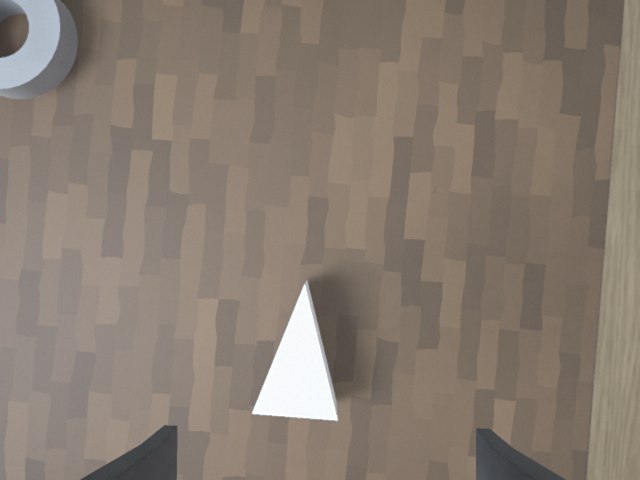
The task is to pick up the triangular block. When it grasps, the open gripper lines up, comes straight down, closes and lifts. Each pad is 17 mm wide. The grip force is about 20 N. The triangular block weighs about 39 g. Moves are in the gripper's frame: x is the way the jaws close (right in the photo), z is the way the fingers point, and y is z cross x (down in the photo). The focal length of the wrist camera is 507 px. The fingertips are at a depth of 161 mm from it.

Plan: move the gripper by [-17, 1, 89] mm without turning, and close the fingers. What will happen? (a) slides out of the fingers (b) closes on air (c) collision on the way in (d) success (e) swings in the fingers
b
